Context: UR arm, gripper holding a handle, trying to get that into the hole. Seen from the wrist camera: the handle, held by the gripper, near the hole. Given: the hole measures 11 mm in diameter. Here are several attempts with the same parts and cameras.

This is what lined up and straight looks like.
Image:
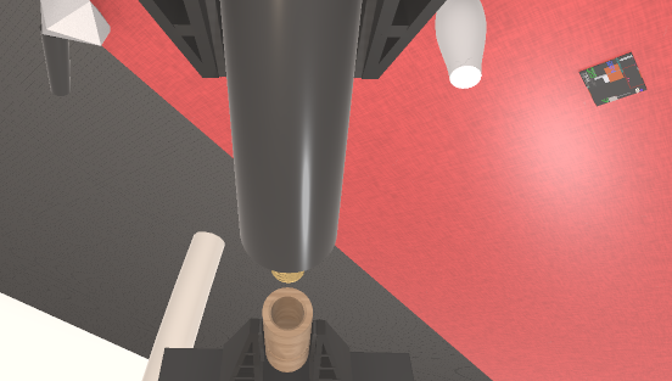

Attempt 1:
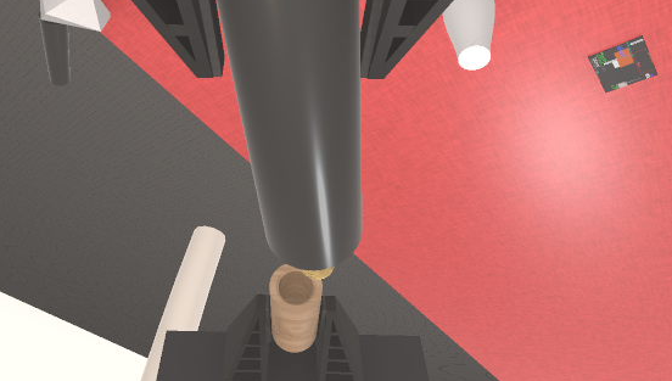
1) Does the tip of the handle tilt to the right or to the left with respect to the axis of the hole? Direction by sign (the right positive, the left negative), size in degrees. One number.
6.2
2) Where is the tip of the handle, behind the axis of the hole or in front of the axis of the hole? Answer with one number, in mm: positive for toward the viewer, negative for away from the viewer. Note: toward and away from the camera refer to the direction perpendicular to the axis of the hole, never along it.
1.4

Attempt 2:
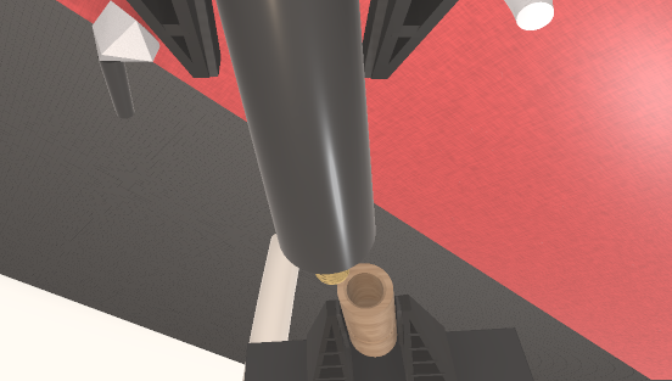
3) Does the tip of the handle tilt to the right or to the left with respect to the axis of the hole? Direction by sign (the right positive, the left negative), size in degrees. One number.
-3.2

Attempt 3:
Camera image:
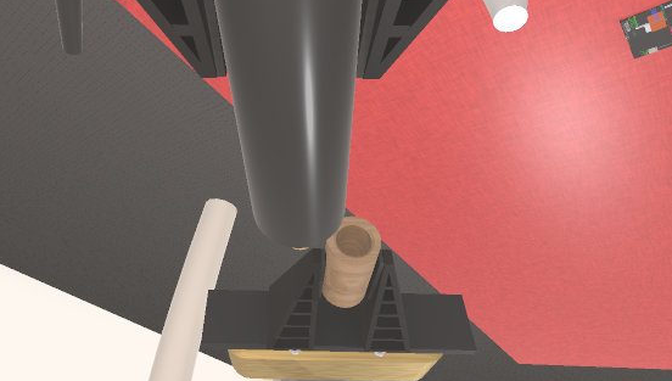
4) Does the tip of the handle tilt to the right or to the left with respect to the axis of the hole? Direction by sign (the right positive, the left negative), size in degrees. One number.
1.6
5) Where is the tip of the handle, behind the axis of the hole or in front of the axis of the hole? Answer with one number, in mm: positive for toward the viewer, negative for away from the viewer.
4.9

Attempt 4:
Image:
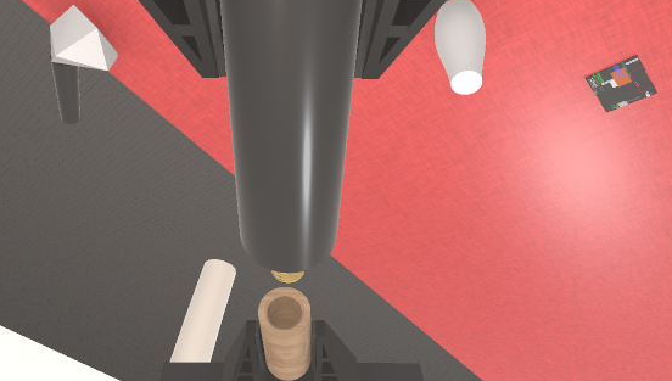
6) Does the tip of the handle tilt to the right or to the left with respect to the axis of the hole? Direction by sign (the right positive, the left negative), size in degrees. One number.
-2.2
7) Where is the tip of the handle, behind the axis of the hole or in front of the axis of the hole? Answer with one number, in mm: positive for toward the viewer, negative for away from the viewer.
-0.4

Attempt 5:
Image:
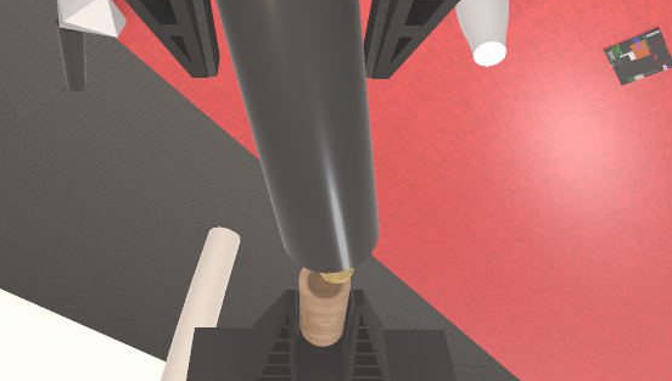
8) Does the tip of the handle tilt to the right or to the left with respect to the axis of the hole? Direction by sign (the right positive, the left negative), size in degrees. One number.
8.4
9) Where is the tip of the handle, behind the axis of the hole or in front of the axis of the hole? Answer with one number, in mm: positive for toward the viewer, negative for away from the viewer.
6.0
